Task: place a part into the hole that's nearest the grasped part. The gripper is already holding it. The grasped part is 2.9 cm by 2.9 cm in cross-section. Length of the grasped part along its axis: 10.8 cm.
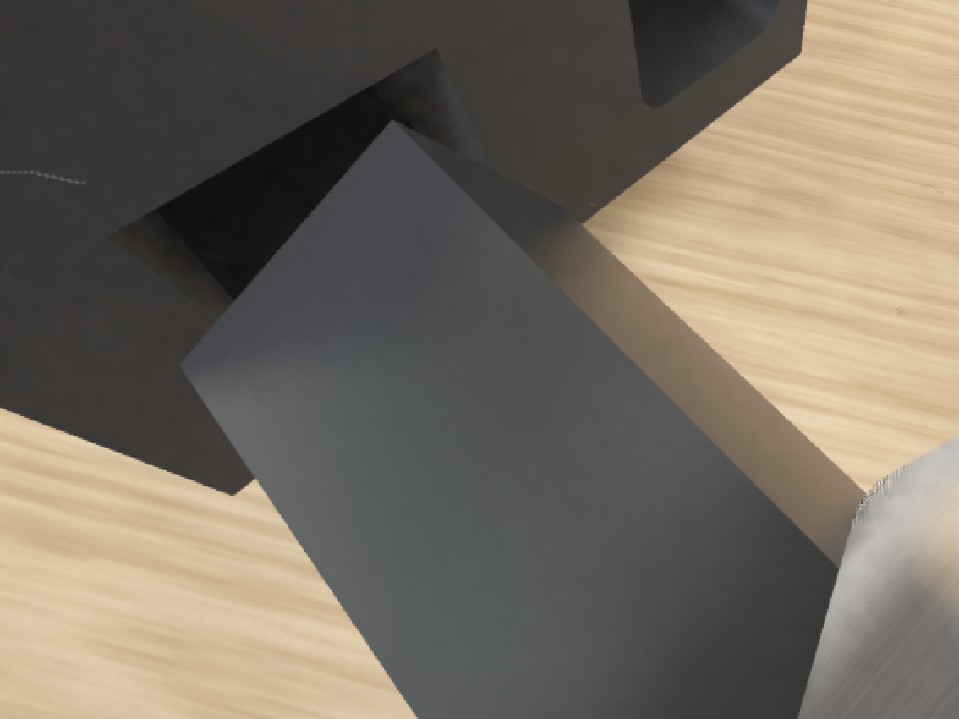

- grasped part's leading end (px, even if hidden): (399, 264)
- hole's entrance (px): (361, 224)
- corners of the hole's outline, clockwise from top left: (105, 237), (436, 47), (513, 217), (297, 375)
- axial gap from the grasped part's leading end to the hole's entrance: 7.6 mm
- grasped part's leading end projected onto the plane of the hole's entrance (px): (359, 224)
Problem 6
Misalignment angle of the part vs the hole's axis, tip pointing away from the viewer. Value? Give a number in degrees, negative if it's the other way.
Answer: 1
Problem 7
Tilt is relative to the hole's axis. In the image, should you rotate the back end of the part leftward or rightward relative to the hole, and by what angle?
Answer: Rightward, 2°
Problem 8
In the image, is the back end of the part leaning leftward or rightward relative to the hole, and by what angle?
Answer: Leftward, 2°
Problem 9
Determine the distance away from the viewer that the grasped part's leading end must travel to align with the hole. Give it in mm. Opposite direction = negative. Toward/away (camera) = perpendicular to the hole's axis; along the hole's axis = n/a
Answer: 0.2
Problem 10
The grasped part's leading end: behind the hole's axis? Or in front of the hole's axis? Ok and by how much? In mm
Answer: in front, 0.2 mm
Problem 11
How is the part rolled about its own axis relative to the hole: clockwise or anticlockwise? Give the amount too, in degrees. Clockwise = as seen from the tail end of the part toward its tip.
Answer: anticlockwise, 25°
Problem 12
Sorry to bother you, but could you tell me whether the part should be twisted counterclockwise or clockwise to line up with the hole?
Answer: Clockwise
